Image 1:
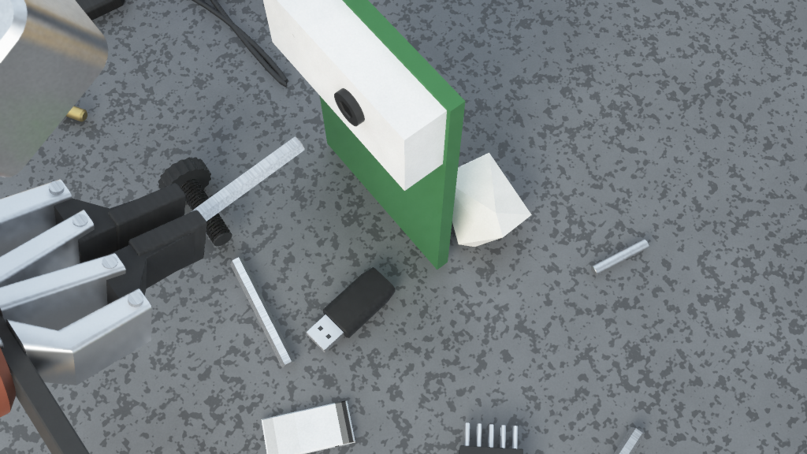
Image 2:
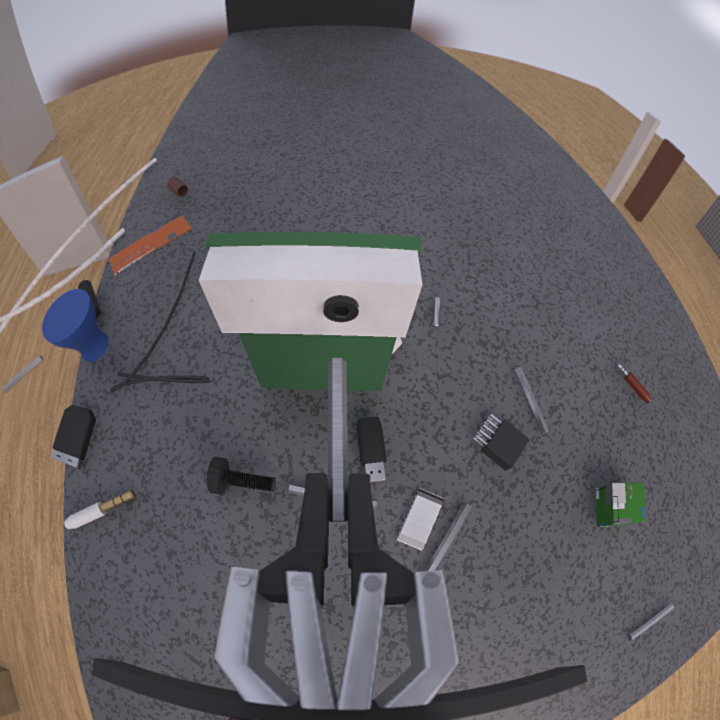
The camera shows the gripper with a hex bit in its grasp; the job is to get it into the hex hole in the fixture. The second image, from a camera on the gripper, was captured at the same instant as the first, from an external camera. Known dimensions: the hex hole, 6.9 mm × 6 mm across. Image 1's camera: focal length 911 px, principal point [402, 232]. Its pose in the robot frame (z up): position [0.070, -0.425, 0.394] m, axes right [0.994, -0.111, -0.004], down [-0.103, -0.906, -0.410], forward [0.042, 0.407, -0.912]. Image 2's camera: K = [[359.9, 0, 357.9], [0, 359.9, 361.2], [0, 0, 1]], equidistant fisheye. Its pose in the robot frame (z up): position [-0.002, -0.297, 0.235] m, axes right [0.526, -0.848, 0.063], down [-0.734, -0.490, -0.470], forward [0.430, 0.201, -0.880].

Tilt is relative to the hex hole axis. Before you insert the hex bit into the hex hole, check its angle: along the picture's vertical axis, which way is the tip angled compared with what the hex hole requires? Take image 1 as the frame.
Up
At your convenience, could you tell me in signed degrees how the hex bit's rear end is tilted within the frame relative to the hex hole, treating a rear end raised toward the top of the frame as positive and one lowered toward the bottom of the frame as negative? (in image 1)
-2°
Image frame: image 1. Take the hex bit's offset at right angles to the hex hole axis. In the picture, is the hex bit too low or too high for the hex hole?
It's too low in the picture.
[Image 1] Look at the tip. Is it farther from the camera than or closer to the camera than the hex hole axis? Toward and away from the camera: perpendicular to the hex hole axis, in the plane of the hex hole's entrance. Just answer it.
farther
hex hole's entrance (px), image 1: [345, 109]
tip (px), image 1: [299, 143]
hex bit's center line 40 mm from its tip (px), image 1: [205, 211]
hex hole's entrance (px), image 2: [340, 312]
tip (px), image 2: [337, 361]
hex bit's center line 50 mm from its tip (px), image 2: [338, 501]
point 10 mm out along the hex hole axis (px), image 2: [340, 334]
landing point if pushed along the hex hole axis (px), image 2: [338, 316]
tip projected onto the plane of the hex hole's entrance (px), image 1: [345, 112]
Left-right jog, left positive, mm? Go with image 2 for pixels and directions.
-0.8 mm
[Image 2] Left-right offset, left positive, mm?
0.8 mm
